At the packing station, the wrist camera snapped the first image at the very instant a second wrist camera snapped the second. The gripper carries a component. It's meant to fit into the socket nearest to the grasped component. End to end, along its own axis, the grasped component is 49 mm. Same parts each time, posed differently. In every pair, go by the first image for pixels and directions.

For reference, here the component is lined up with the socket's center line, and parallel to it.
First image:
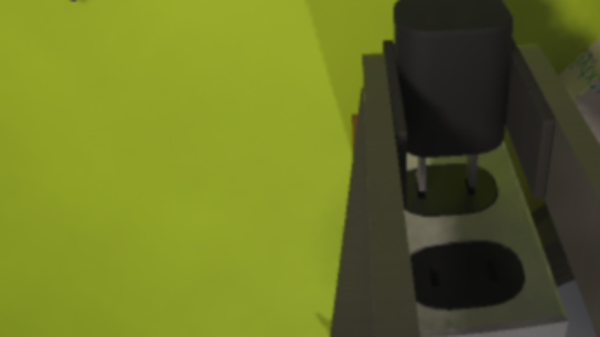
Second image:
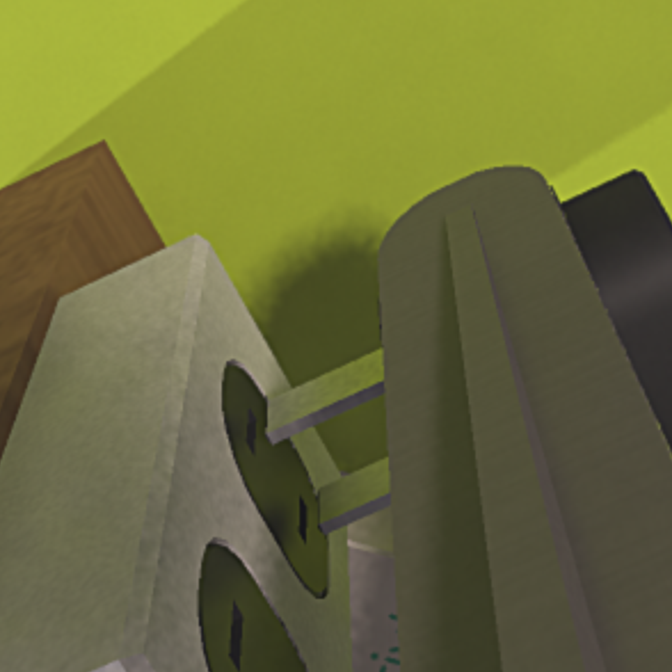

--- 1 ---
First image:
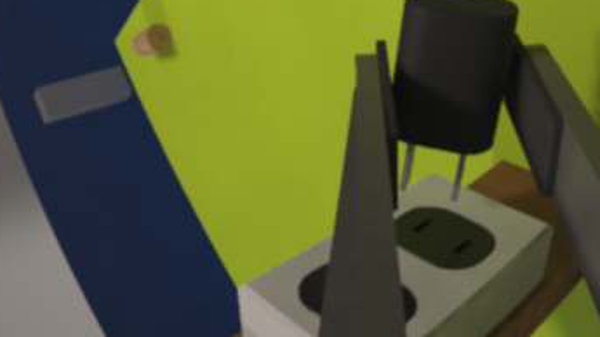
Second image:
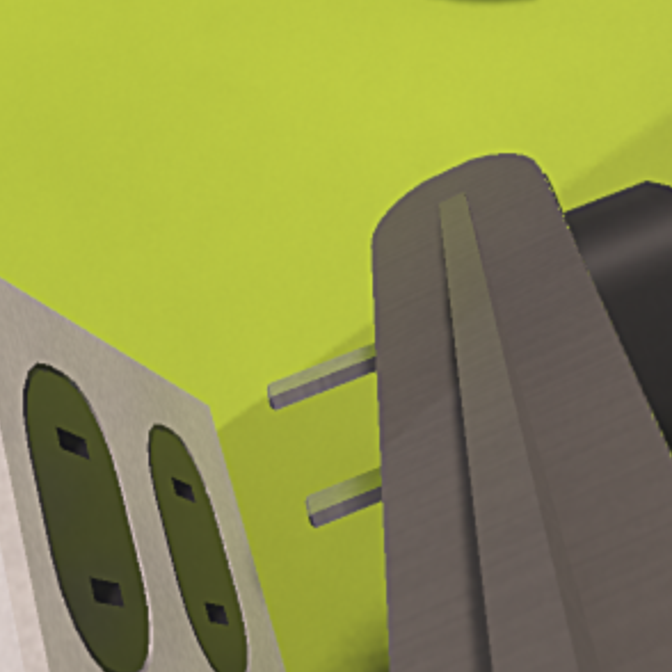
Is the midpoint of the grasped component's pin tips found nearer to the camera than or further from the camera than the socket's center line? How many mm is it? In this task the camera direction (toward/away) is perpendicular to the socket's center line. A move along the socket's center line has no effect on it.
further, 3 mm
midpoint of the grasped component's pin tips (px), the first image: (429, 190)
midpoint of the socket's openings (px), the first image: (442, 236)

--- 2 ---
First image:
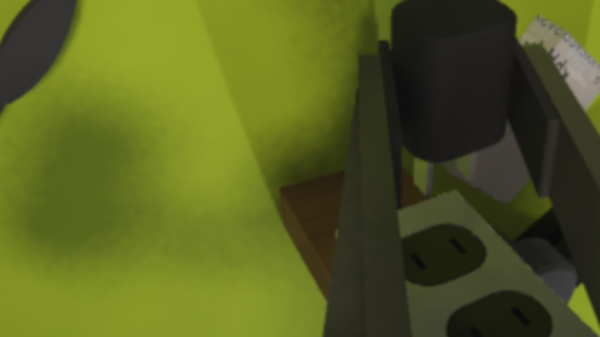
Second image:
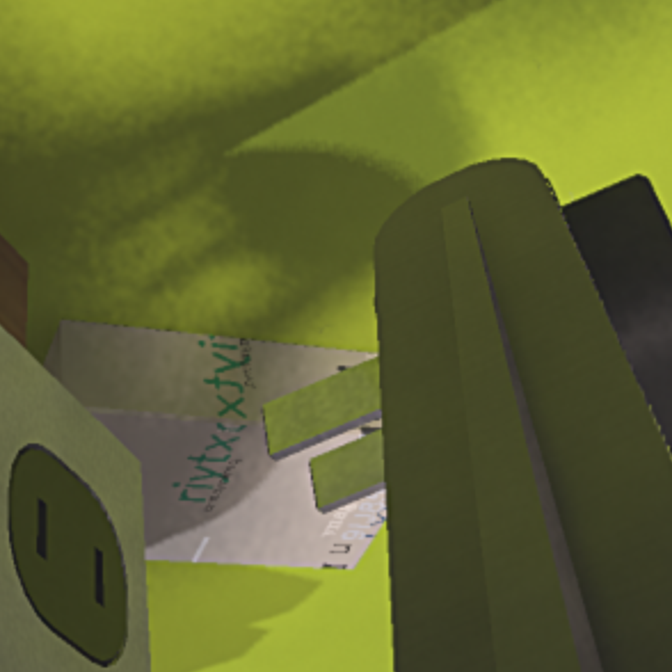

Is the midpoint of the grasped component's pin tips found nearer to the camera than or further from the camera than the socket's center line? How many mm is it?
0 mm
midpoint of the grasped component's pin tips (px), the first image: (443, 181)
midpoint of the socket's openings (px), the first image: (438, 253)

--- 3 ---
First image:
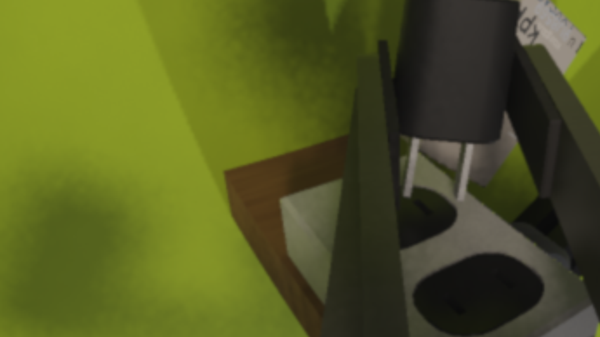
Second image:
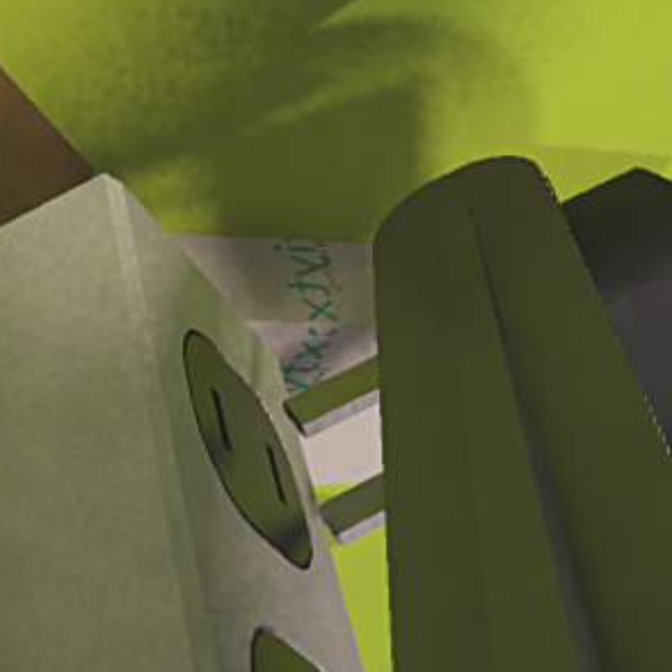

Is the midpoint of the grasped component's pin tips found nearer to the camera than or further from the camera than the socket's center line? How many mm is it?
further, 4 mm
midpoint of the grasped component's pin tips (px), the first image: (431, 196)
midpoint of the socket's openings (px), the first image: (400, 216)

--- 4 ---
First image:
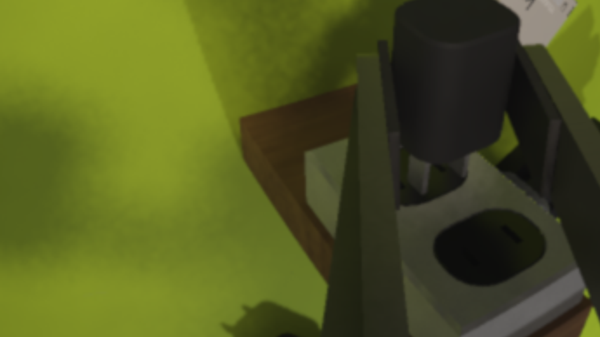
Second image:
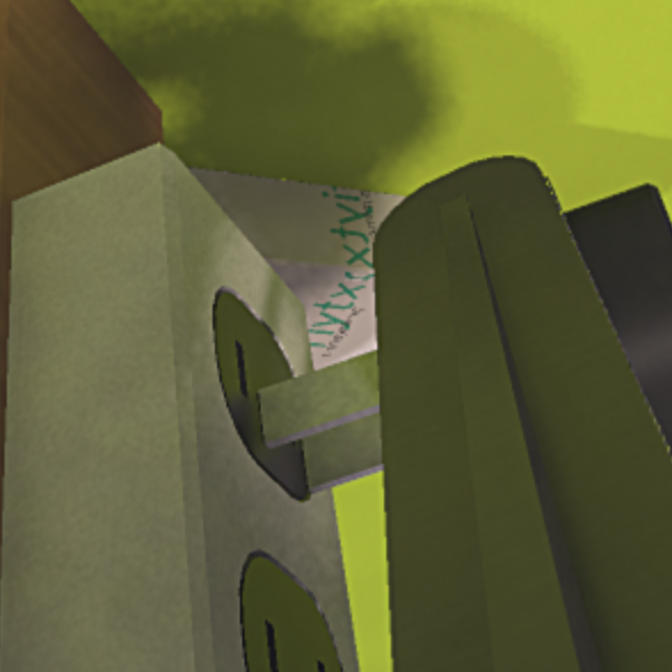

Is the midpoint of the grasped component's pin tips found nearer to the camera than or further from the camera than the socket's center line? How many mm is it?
nearer, 2 mm
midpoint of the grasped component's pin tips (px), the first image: (437, 179)
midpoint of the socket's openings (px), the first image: (416, 172)
